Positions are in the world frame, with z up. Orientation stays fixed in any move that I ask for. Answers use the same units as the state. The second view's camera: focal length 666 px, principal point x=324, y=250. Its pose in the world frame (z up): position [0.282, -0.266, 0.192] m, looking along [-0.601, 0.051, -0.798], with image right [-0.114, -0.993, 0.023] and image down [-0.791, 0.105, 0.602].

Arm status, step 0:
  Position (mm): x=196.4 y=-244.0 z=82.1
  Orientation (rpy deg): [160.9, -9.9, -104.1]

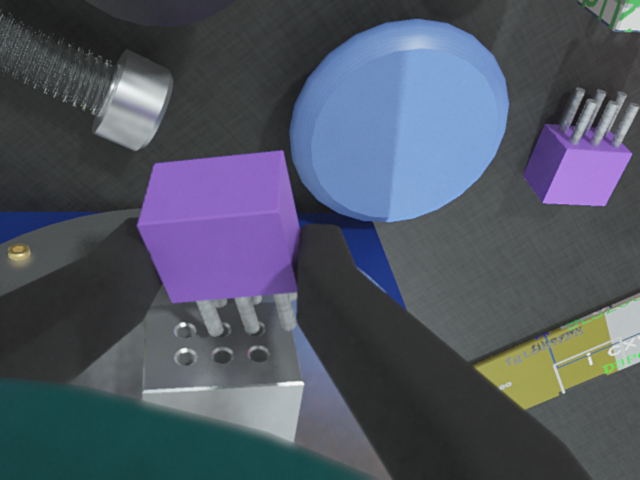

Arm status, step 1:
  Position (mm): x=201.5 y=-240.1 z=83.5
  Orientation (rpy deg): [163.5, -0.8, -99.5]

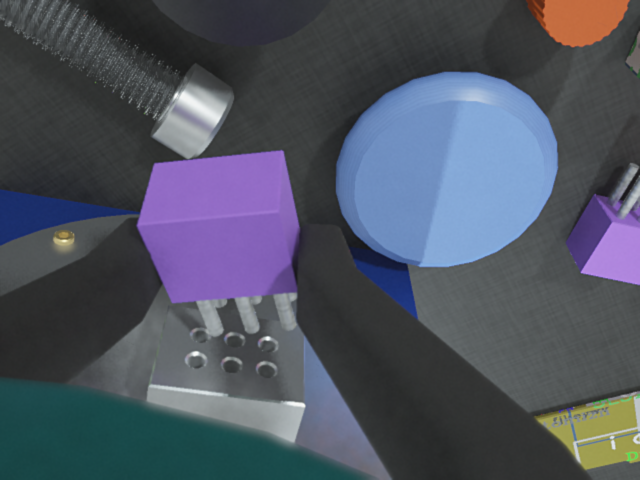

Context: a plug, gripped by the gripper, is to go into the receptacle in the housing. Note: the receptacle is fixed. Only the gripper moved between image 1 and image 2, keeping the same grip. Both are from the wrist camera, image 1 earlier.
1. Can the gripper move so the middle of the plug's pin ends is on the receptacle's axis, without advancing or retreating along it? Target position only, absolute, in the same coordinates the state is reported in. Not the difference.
x=202.4 y=-237.5 z=83.6
